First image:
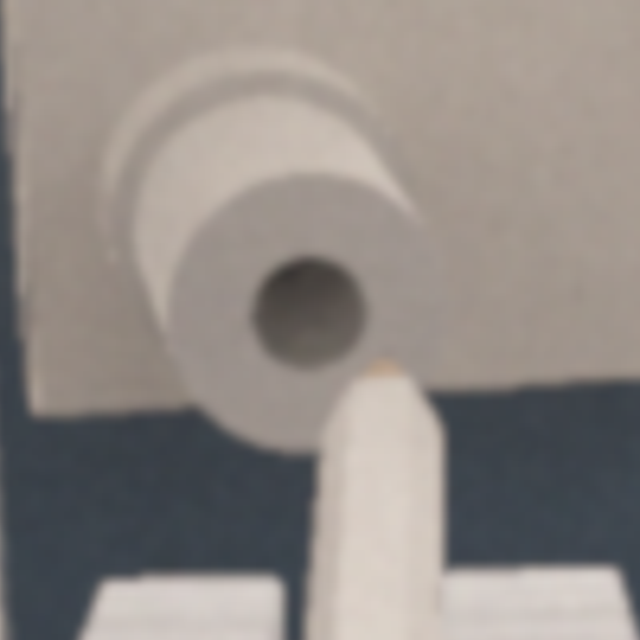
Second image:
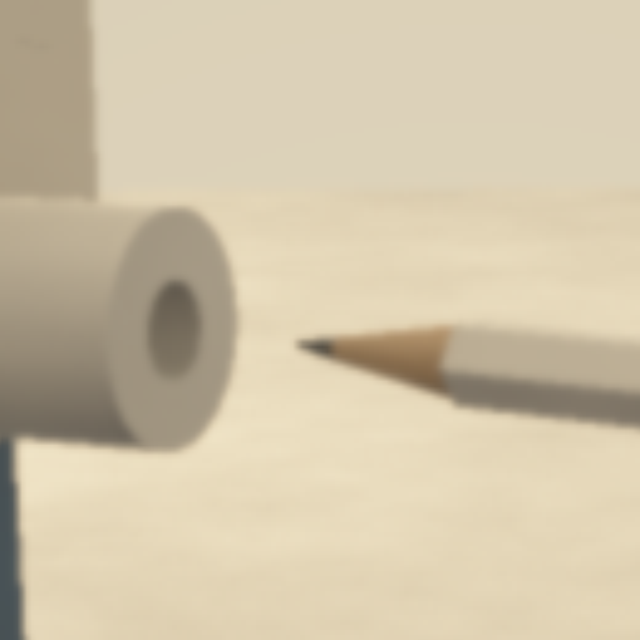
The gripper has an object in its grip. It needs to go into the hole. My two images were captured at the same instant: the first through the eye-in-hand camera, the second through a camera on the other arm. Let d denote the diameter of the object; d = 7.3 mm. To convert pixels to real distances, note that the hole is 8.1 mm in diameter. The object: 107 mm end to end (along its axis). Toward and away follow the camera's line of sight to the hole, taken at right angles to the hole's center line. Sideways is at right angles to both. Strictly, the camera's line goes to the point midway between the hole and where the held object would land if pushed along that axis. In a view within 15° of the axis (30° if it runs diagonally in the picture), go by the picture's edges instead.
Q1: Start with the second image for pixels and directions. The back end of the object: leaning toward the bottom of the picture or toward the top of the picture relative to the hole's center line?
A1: down
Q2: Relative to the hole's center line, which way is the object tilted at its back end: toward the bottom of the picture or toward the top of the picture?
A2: down
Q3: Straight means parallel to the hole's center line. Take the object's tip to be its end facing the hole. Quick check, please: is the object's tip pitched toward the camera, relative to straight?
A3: No
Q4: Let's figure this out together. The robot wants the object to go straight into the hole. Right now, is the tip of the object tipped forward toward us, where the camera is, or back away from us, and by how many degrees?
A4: Back away from us, 9 degrees.
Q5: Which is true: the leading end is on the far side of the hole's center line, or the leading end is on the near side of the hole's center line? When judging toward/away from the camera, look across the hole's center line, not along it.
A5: far side
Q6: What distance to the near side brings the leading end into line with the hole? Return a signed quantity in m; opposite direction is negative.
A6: 0.004
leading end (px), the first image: x=384, y=359
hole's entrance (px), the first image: x=309, y=313
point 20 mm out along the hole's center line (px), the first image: x=347, y=389
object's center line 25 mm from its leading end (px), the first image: x=380, y=465
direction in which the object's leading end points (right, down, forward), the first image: [-0.01, -0.39, 0.92]
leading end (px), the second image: x=299, y=345
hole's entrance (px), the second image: x=174, y=330
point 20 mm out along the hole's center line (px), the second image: x=395, y=347
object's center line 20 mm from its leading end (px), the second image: x=504, y=367
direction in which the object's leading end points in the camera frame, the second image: [-0.82, -0.17, 0.55]
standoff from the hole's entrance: 0.009 m
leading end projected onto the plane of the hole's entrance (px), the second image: x=200, y=337
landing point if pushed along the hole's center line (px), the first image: x=365, y=325
